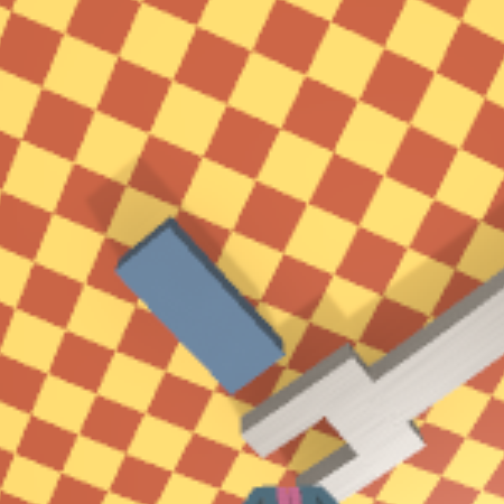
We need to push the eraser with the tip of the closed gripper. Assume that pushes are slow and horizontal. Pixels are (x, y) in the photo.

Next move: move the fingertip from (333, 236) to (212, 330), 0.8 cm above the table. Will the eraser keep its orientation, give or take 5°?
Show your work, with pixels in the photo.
In the photo, it goes mostly left.
The center of mass is at (201, 307).
The push's line passes below the center of mass.
Pushing left, below the center of mass, turns it clockwise.
Answer: No
